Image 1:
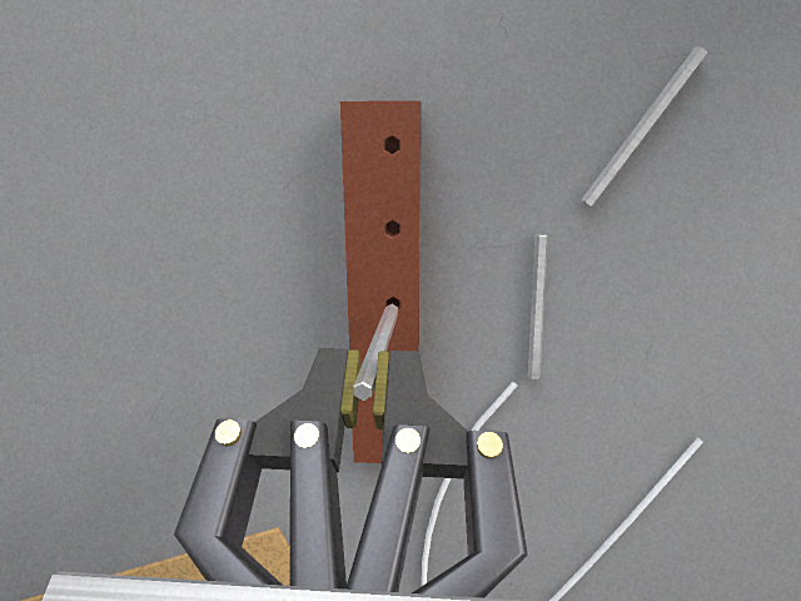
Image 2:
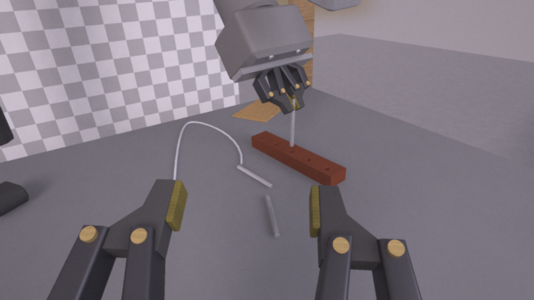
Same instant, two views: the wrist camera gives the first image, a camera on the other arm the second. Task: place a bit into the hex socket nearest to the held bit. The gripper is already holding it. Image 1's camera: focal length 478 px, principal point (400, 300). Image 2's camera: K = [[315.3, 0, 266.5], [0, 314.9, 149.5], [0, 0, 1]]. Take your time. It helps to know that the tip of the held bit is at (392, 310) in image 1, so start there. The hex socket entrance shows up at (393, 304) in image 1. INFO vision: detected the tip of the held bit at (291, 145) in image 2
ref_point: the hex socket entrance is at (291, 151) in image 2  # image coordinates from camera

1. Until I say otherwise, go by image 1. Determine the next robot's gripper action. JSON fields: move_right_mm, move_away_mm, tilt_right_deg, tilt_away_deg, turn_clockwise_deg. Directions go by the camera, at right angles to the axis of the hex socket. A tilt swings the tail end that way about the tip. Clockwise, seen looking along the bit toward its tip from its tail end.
{"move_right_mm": -0.1, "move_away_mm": 0.6, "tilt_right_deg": 2, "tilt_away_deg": -1, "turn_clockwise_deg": -1}
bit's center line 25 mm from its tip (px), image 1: (380, 342)
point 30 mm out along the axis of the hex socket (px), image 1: (384, 341)
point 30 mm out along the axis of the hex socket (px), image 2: (291, 125)
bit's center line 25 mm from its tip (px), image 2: (292, 123)
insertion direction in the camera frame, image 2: [0.04, 0.88, 0.48]
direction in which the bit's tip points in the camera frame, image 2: [0.00, 0.89, 0.45]
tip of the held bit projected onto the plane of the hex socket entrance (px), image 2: (291, 151)
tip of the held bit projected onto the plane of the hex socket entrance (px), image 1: (393, 303)
